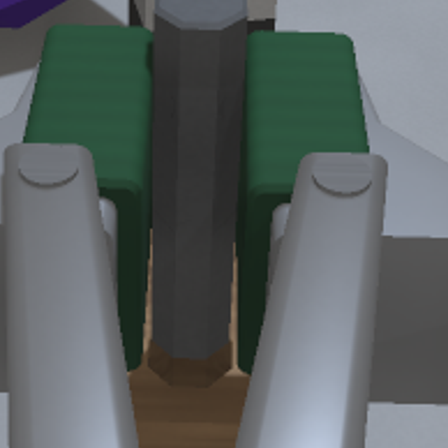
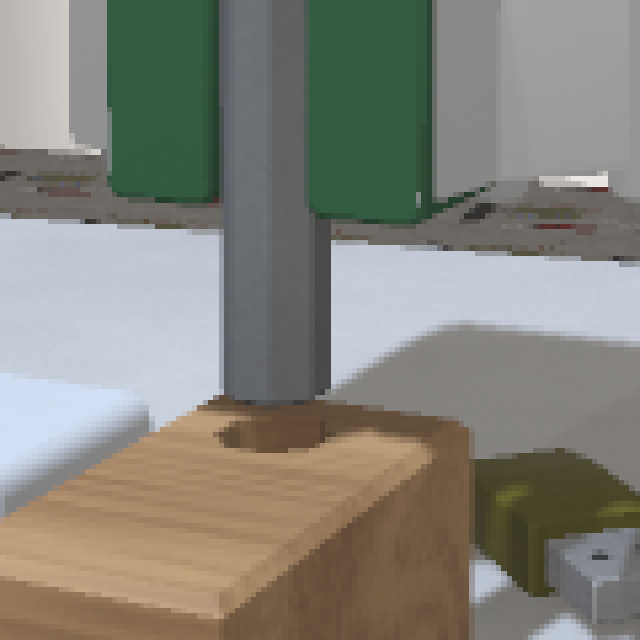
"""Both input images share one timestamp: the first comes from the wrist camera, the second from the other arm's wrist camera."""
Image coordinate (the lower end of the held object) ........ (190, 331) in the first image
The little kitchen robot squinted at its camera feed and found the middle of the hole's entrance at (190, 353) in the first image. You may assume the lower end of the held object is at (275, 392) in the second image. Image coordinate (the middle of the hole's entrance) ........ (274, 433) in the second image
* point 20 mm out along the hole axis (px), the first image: (194, 211)
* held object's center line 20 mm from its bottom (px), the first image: (195, 187)
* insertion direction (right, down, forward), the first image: [-0.04, 0.84, 0.54]
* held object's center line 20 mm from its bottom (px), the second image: (275, 144)
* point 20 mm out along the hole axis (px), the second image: (274, 185)
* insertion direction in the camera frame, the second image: [0.00, 1.00, 0.05]
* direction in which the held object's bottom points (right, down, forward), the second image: [0.00, 1.00, 0.05]
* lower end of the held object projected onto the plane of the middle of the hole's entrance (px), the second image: (275, 433)
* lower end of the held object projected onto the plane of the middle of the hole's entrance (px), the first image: (189, 353)
